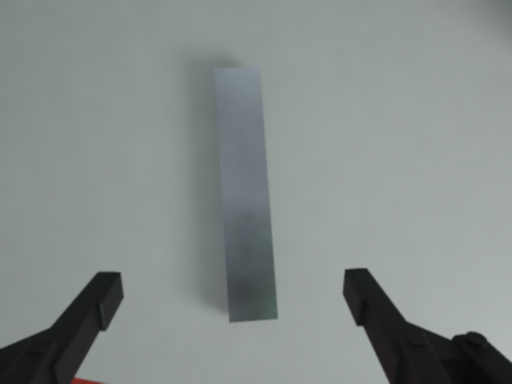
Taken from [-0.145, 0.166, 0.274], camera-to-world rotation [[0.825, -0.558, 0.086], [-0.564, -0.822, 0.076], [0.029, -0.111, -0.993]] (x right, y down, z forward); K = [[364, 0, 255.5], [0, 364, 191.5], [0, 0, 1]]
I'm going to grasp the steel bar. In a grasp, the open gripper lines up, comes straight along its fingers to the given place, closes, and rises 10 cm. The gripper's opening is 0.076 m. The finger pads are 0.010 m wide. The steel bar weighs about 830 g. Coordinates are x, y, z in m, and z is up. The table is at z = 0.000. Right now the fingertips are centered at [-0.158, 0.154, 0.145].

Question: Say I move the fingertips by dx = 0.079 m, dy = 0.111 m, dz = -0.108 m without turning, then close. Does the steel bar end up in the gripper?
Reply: No

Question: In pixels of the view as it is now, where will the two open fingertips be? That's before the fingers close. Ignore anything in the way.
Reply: [187, 57] and [299, 57]

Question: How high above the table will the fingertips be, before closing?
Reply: 0.037 m
